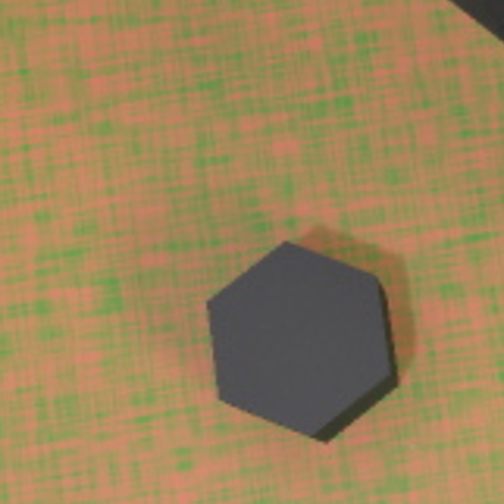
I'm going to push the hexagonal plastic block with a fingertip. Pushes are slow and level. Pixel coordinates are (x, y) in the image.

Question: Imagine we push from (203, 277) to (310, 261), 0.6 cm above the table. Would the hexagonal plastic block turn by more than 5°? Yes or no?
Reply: Yes
